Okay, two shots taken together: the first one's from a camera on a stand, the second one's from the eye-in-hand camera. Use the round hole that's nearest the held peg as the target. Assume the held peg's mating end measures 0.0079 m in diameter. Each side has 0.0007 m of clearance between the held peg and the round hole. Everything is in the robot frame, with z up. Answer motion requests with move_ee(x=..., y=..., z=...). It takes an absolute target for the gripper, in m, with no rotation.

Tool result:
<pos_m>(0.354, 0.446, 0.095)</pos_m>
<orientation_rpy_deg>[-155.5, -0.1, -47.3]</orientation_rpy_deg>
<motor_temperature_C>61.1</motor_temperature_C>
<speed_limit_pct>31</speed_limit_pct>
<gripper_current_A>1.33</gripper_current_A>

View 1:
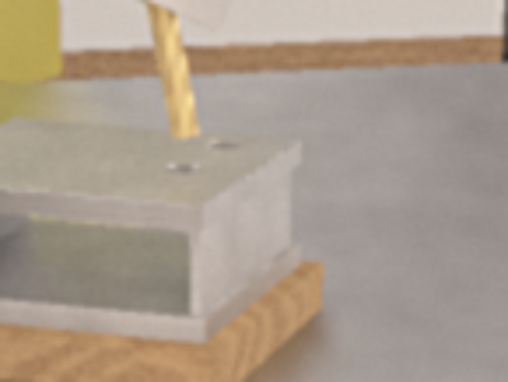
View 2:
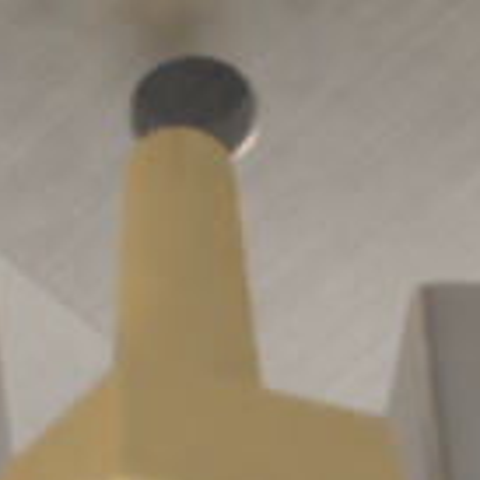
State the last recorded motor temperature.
61.1 C
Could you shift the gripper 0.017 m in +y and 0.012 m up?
move_ee(x=0.354, y=0.463, z=0.107)
